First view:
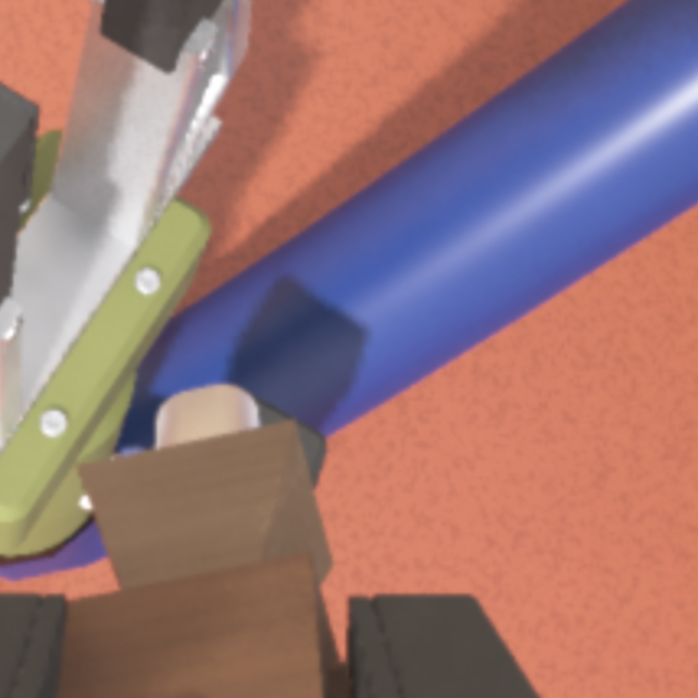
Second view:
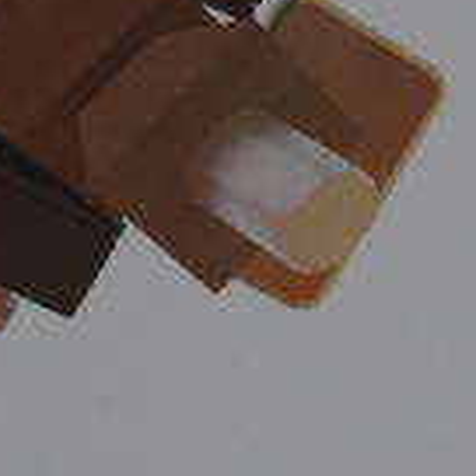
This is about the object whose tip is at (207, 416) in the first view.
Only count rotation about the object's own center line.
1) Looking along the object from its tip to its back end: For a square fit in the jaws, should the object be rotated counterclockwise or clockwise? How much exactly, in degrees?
counterclockwise, 14 degrees
